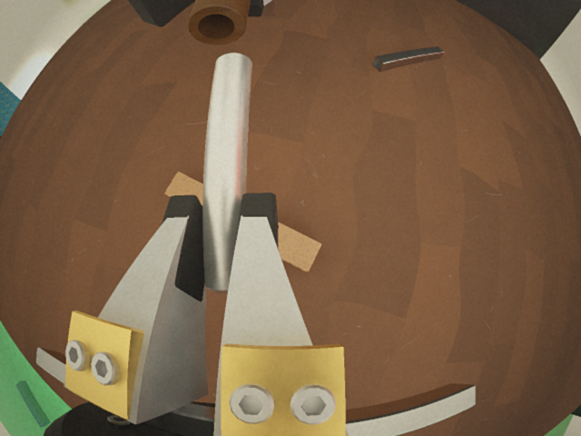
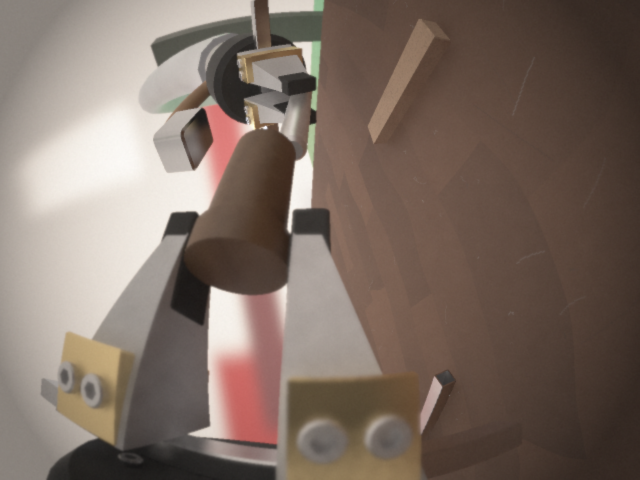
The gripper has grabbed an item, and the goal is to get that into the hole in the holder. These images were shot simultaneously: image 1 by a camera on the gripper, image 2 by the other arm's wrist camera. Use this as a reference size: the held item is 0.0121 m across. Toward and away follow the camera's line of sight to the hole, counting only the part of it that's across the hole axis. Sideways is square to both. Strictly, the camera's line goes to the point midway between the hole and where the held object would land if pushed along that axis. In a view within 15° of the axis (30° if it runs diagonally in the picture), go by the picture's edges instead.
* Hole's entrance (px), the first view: (216,27)
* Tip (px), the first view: (234,61)
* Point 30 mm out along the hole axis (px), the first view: (201,97)
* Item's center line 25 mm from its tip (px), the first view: (227,126)
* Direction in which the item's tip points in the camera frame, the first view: [-0.01, -1.00, 0.02]
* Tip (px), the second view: (290,150)
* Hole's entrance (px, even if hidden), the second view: (265,154)
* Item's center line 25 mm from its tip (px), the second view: (296,122)
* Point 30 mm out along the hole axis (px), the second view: (277,117)
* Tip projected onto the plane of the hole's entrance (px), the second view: (287,169)
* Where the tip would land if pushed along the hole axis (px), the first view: (238,37)
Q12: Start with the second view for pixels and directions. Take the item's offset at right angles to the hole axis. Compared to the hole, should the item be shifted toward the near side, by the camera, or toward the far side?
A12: Toward the near side, 4.0 mm.
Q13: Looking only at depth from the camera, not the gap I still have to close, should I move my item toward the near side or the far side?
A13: Toward the near side.
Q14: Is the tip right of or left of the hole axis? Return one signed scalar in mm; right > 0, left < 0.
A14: +8.4
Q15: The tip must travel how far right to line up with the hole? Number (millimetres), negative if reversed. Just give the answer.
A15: -8.4
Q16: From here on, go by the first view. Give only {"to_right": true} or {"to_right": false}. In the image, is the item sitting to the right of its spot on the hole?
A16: {"to_right": true}
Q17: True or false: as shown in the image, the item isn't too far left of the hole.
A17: True
